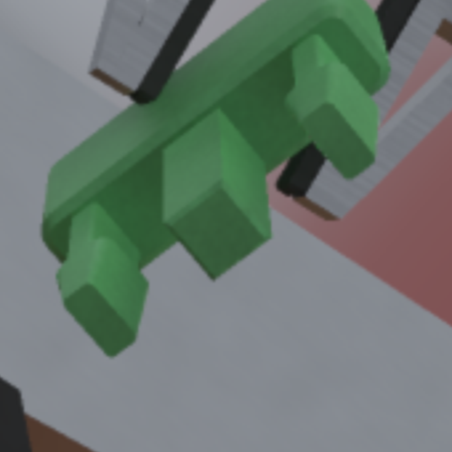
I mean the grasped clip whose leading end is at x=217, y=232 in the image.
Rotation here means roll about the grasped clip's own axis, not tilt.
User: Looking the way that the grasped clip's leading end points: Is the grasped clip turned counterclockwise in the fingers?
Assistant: yes
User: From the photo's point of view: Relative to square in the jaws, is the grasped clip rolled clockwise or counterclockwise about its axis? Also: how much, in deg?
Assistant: clockwise, 19°
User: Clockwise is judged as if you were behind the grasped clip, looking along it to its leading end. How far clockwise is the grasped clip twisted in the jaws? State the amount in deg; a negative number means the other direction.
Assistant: -19
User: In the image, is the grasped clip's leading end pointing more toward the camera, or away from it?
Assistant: toward
